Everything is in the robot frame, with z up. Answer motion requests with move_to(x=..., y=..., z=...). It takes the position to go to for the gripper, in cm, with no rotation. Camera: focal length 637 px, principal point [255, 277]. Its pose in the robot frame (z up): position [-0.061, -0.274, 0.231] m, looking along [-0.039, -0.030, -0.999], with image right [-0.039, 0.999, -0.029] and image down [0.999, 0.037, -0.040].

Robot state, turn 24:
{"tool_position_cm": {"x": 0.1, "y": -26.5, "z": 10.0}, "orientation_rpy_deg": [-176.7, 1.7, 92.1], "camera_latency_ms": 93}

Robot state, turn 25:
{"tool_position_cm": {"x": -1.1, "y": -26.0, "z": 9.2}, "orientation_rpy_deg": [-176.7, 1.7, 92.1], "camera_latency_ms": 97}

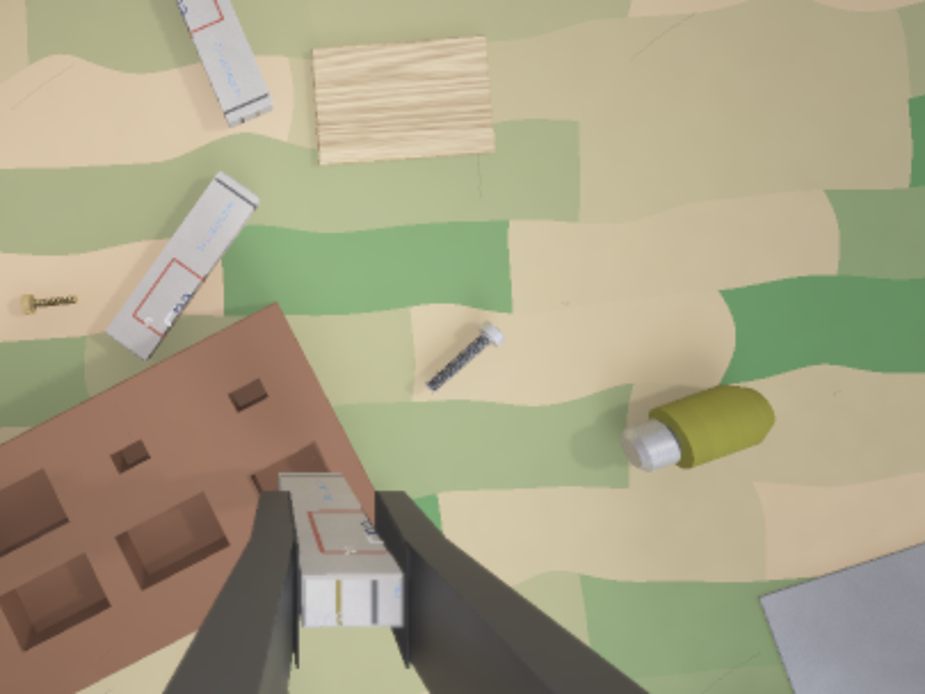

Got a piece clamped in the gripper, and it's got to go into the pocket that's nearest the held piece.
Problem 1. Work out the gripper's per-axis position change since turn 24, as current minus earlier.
{"x": -1.2, "y": 0.5, "z": -0.8}

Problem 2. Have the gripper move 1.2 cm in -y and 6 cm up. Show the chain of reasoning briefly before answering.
Now at {"x": -1.1, "y": -26.0, "z": 9.2}
Move by {"x": 0.0, "y": -1.2, "z": 6.0}
x: -1.1 + 0.0 = -1.1
y: -26.0 - 1.2 = -27.2
z: 9.2 + 6.0 = 15.2
Answer: move_to(x=-1.1, y=-27.2, z=15.2)
